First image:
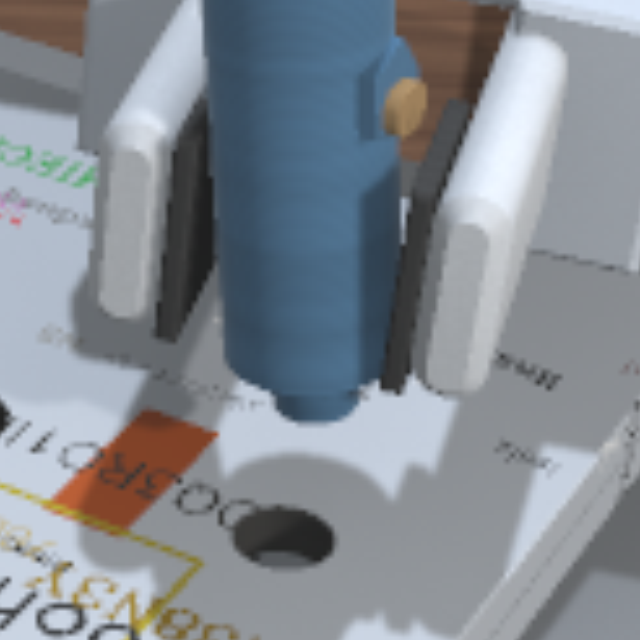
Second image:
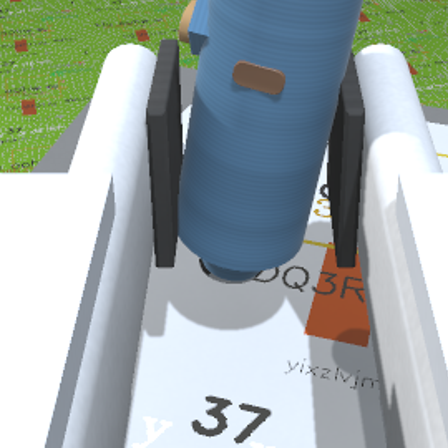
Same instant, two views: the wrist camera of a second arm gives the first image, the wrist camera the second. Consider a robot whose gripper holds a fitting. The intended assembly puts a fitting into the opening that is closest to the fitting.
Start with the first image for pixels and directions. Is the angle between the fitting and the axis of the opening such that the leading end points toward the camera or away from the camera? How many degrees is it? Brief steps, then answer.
If it were straight, the fitting would be seen about 55° from end-on
It's seen about 58° from end-on
Its tail end leans 58 - 55 = 3° away from the camera, so its leading end points toward the camera
Answer: Toward, 3 degrees
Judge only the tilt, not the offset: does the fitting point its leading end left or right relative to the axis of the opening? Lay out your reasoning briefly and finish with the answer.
Leading end at (316, 402)
30 mm back along its center line: (303, 130)
If it were straight, that would be at (340, 139)
The difference has a component of 37.3 px left
At about 10.71 px/mm, that's 37.3 / 10.71 = 3.5 mm
Its tail end leans asin(3.5 / 30) = 7° that way, so its leading end points right
Answer: Right
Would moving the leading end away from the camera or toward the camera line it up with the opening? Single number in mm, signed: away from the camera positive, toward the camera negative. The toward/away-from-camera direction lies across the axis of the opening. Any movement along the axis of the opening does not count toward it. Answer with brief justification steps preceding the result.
The first image: leading end at (316, 402), opening at (283, 537)
The second image: leading end at (232, 259), opening at (232, 261)
Let g be the gap along the axis, d the offset away from the first image's camera, and s the offset to the right in the first image
s ≈ 2.0 mm
In the first image it looks 13.6 mm out along the axis: 0.79 g + 0.61 d = 13.6
In the second image it looks 0.2 mm out along the axis: 0.76 g - 0.64 d - 0.12 s = 0.2
Solving: g = 9.3 mm, d = 10.3 mm
Answer: -10.3
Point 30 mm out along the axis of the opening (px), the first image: (305, 279)
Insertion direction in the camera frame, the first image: [-0.05, 0.83, 0.56]
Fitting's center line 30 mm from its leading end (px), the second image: (269, 74)
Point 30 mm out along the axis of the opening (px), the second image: (239, 91)
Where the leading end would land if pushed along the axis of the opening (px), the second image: (230, 310)
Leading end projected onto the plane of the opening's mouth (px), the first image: (309, 476)
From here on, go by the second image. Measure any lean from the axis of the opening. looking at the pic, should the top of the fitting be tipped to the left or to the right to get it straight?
left
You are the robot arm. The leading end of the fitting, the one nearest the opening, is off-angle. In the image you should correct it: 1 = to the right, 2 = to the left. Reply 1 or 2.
1
